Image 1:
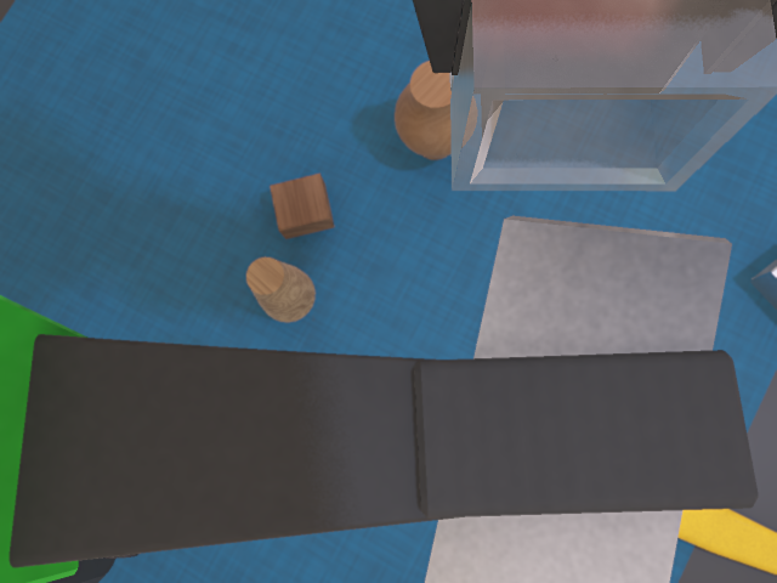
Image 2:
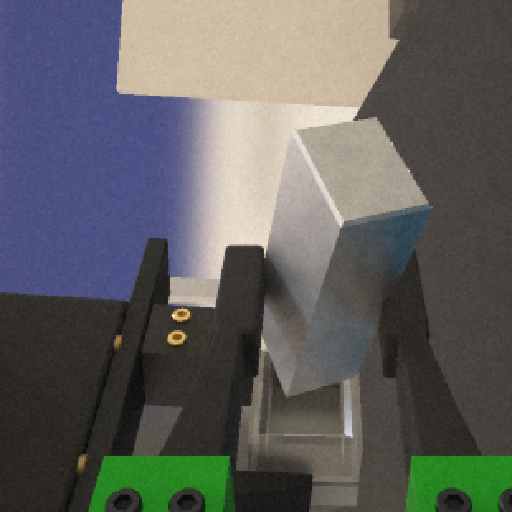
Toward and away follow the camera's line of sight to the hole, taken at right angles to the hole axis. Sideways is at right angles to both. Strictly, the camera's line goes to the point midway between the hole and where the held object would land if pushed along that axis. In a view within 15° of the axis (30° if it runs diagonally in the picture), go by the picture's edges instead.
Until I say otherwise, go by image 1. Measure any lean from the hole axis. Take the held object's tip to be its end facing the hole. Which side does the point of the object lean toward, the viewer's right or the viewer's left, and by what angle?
The viewer's right, 15°
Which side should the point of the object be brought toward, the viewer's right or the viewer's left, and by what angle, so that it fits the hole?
The viewer's left, 15°
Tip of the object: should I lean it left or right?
Left.
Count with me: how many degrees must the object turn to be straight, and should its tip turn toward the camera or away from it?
4 degrees, away from the camera.
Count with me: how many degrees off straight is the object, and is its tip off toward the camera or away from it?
4 degrees, toward the camera.
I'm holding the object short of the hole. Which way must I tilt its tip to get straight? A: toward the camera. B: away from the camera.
B
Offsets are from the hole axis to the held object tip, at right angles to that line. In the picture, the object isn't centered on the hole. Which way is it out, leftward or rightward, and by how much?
Rightward, 2.1 mm
